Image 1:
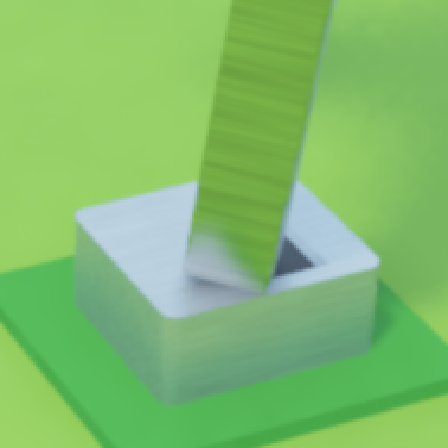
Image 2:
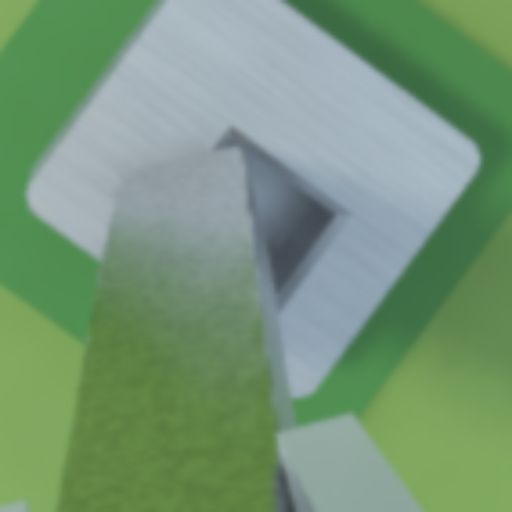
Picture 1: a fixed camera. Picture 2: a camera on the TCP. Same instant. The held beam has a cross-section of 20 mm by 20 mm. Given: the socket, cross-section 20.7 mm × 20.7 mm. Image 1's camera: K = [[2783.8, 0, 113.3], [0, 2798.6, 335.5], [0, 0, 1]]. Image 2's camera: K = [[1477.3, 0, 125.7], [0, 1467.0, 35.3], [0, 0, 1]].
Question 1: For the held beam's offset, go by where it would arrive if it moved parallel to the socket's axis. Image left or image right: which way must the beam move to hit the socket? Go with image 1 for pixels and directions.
Image right
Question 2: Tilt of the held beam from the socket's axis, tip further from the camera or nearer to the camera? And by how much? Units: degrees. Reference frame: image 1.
further, 8°
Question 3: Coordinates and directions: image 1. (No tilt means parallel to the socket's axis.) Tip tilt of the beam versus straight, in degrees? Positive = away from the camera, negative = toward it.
+8°
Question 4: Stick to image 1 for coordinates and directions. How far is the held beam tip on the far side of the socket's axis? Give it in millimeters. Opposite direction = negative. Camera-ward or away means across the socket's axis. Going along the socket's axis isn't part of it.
-7.1
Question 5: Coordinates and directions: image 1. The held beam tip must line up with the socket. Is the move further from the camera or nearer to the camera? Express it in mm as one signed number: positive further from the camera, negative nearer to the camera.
7.1
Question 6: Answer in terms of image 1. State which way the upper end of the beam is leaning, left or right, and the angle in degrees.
Right, 6 degrees
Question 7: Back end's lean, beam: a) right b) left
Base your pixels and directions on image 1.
a
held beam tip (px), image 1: [232, 255]
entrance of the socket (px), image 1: [256, 250]
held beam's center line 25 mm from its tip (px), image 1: [250, 170]
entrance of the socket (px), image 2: [246, 230]
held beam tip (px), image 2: [192, 220]
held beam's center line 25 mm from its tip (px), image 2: [193, 275]
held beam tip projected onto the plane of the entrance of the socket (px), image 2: [191, 218]
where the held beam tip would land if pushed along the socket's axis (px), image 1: [232, 265]
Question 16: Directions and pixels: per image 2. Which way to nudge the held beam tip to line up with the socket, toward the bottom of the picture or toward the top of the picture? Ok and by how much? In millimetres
down, 2.0 mm
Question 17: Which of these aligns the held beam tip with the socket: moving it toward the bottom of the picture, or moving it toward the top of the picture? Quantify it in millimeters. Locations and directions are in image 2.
down, 2.0 mm
